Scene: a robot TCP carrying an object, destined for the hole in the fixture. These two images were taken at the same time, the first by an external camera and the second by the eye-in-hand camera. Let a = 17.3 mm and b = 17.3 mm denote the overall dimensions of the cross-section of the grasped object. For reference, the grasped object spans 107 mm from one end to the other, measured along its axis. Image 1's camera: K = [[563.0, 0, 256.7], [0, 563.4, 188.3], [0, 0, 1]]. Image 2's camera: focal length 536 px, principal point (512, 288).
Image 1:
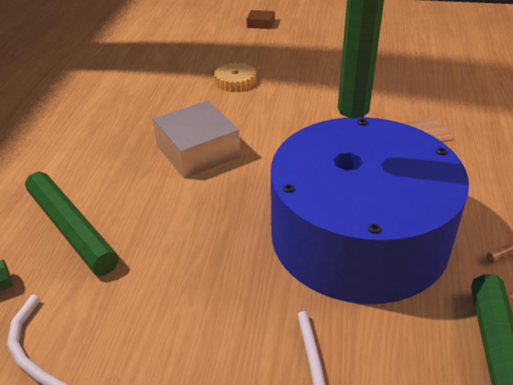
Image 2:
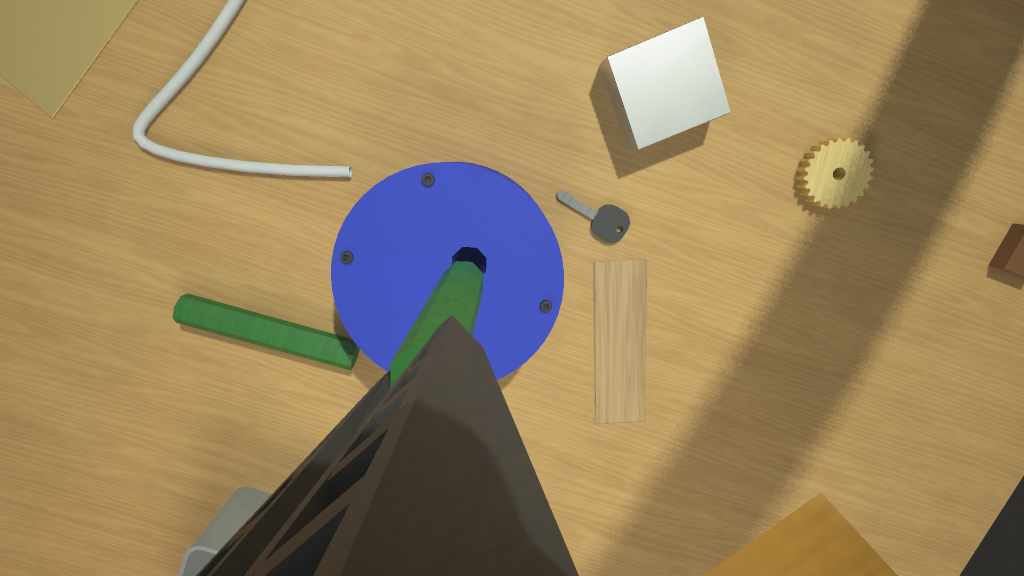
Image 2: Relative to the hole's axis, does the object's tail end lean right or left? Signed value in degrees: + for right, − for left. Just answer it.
-0.6
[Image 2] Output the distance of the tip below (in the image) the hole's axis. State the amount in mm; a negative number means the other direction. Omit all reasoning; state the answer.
0.0
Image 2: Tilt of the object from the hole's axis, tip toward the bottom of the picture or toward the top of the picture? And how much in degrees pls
Up, 0.2°
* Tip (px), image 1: (353, 109)
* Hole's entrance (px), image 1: (348, 161)
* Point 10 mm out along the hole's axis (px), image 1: (349, 148)
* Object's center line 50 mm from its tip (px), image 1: (362, 29)
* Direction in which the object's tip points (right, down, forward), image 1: [0.02, 0.76, 0.65]
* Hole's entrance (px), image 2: (469, 264)
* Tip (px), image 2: (463, 280)
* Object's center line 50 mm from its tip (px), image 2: (451, 312)
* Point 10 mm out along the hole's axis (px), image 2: (467, 268)
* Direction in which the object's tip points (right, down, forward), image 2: [0.00, -0.24, 0.97]
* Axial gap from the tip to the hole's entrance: 37.9 mm
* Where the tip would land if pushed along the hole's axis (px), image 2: (469, 264)
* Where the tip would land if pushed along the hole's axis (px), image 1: (348, 161)
